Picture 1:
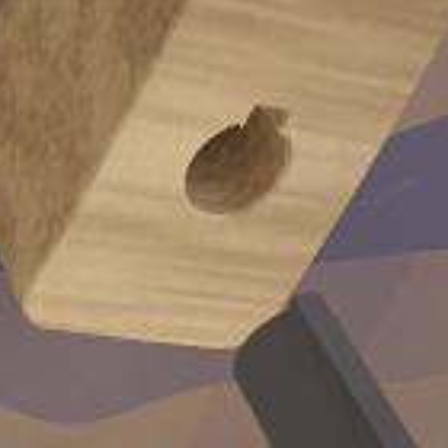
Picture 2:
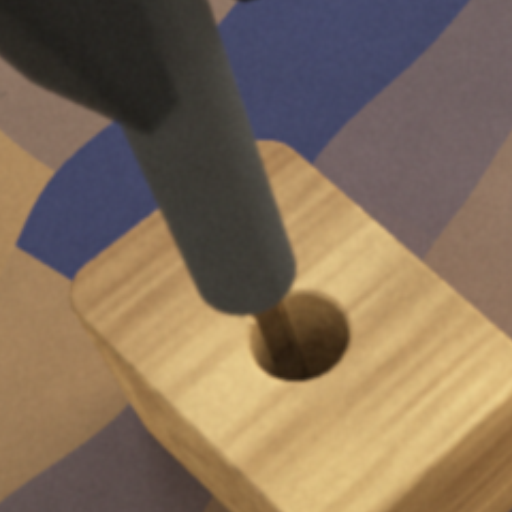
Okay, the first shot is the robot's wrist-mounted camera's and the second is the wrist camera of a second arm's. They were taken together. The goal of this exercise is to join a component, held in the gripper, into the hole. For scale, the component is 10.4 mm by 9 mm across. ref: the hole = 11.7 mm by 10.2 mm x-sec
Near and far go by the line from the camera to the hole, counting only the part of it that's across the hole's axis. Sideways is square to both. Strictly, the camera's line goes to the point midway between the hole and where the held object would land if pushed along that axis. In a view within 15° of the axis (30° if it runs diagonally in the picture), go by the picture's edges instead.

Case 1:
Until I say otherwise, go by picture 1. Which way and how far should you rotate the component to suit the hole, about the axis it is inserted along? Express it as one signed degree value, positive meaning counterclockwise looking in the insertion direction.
-17°

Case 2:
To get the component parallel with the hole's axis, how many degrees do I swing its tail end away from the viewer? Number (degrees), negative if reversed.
0
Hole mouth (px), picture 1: (237, 171)
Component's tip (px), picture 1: (283, 346)
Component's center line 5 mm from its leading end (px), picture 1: (307, 389)
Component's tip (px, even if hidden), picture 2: (246, 274)
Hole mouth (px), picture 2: (298, 335)
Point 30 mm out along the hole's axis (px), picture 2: (240, 175)
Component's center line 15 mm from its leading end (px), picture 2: (210, 183)
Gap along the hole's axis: 21.1 mm
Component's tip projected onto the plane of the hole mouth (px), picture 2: (287, 376)
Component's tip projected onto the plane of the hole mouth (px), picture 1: (189, 190)

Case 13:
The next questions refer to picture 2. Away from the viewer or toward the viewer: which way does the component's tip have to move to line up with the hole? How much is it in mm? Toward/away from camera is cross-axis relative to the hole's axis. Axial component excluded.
Away, 4.0 mm

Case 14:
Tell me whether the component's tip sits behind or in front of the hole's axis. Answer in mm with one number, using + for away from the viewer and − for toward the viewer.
-4.0
